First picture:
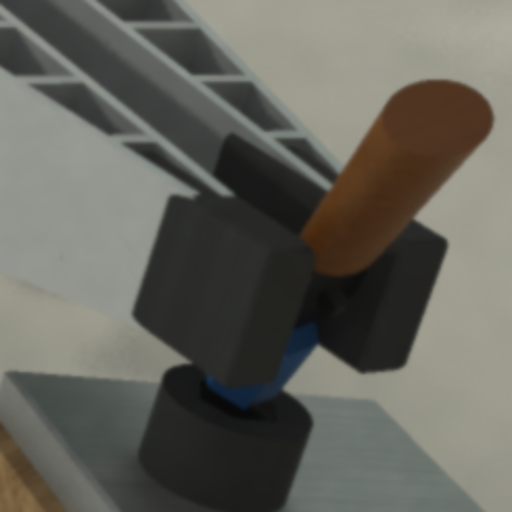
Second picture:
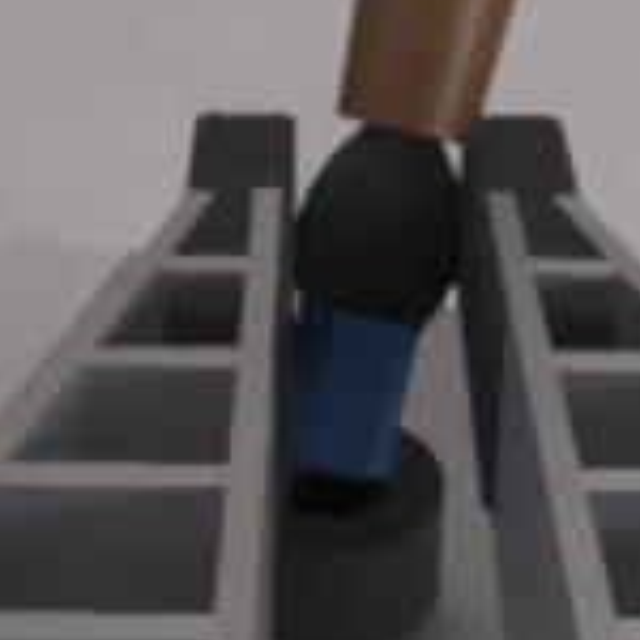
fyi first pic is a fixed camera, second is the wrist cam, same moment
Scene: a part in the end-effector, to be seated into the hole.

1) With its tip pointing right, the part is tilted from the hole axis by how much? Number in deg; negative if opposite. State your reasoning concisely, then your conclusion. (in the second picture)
Tip at (326,462)
30 mm back along its center line: (403,134)
If it were straight, that would be at (331,163)
The difference has a component of 74.1 px right
At about 11.47 px/mm, that's 74.1 / 11.47 = 6.5 mm
Its back end leans asin(6.5 / 30) = 13° that way, so its tip points left
=> -13

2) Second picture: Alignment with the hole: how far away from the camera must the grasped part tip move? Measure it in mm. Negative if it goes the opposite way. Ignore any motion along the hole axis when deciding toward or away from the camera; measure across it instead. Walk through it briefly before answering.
The second picture: tip at (326,462), hole at (331,479)
The first picture: tip at (238,374), hole at (237,400)
Let g be the gap along the axis, d the offset away from the second picture's camera, and s the offset to the right in the second picture
s ≈ -0.5 mm
In the second picture it looks 1.4 mm out along the axis: 0.8 g + 0.6 d = 1.4
In the first picture it looks 3.4 mm out along the axis: 0.92 g - 0.24 d - 0.3 s = 3.4
Solving: g = 3.1 mm, d = -1.8 mm
=> 1.8

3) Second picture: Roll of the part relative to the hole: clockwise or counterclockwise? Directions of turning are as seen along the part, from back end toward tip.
Counterclockwise

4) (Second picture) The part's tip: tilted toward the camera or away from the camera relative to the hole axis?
Toward
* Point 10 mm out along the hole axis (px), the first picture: (260,333)
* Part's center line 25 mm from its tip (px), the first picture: (320,268)
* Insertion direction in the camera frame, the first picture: [-0.25, 0.90, 0.35]
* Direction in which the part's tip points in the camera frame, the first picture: [-0.30, 0.58, 0.76]
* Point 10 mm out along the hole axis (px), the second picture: (333,385)
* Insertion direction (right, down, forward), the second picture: [-0.01, 0.93, 0.37]
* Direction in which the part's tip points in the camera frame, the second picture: [-0.23, 0.97, -0.10]
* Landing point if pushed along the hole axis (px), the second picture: (326,490)
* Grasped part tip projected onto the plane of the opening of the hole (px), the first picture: (231,394)

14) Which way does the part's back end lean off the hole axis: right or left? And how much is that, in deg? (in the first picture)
13 degrees right
